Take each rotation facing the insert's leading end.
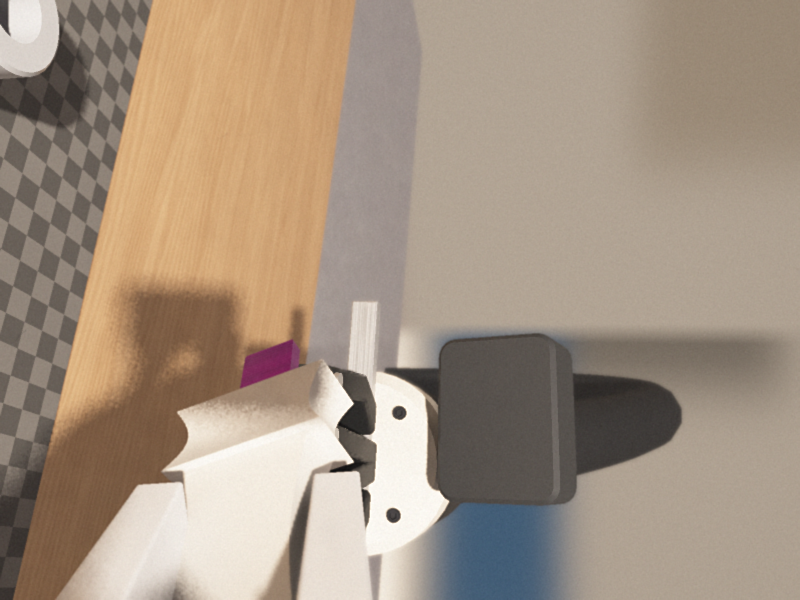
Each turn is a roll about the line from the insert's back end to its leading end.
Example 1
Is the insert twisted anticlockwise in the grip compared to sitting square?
no
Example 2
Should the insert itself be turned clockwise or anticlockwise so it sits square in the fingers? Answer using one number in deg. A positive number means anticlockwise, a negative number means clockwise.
+22
